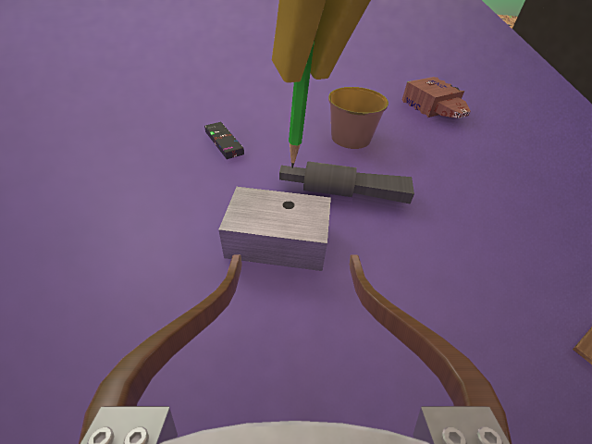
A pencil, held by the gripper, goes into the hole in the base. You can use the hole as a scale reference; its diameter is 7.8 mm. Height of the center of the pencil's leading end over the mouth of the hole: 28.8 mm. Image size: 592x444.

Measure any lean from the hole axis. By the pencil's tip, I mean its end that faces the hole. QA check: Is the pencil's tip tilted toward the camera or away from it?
The tip is tilted 2° toward the camera.

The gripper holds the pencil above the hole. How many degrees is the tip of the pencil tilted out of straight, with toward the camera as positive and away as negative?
+2°

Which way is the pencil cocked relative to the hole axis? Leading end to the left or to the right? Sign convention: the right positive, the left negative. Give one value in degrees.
-3

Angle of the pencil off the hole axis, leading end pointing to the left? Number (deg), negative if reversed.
3
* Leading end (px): (292, 168)
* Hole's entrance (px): (288, 205)
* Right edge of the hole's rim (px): (294, 205)
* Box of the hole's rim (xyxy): [282, 200, 294, 209]
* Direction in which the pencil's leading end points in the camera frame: [-0.10, 0.72, 0.68]
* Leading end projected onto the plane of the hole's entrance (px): (290, 205)
